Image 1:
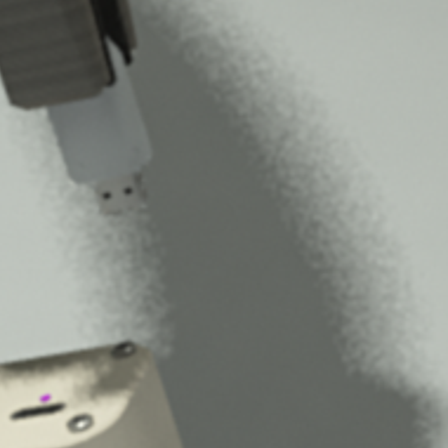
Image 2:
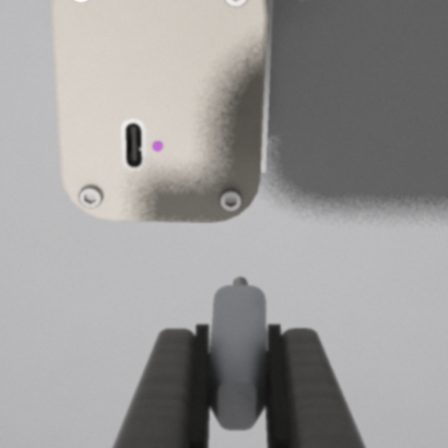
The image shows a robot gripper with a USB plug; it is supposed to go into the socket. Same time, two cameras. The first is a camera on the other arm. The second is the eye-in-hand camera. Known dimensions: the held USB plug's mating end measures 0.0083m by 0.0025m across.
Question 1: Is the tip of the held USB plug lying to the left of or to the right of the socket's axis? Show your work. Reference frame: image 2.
Tip at (240, 297), socket at (133, 145)
Gap along the axis ≈ 24.4 mm
Pushed straight in, it lands at (239, 233)
Its miss has a component of 112.9 px right
Scale that way ≈ 5.37 px/mm
Offset = 112.9 / 5.37 = 21.0 mm
Answer: Right
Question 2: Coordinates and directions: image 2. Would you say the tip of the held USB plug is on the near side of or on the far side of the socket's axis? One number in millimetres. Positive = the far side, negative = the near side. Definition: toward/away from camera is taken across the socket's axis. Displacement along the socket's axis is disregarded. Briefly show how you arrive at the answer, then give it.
Image 2: tip at (240, 297), socket at (133, 145)
Image 1: tip at (125, 208), socket at (37, 411)
Let g be the gap along the axis, d the offset away from image 2's camera, and s the offset to the right in image 2
s ≈ 21.0 mm
In image 2 it looks 20.6 mm out along the axis: 0.37 g + 0.92 d - 0.14 s = 20.6
In image 1 it looks 26.4 mm out along the axis: 0.93 g - 0.19 d + 0.33 s = 26.4
Solving: g = 24.2 mm, d = 15.9 mm
Answer: 15.9
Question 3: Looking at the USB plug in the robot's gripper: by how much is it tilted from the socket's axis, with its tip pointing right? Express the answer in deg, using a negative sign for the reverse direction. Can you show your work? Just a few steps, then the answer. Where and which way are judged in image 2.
Tip at (240, 297)
30 mm back along its center line: (237, 403)
If it were straight, that would be at (242, 403)
The difference has a component of 5.1 px left
At about 7.02 px/mm, that's 5.1 / 7.02 = 0.7 mm
Its back end leans asin(0.7 / 30) = 1° that way, so its tip points right
Answer: 1
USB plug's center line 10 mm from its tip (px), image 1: (106, 152)
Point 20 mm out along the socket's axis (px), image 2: (123, 189)
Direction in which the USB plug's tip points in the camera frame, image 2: [-0.02, -0.45, 0.89]
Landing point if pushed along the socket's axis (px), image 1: (168, 341)
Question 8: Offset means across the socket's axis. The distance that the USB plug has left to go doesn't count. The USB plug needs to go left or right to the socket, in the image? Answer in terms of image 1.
Left
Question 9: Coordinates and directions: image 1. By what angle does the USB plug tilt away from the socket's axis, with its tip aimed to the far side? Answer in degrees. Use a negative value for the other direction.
1
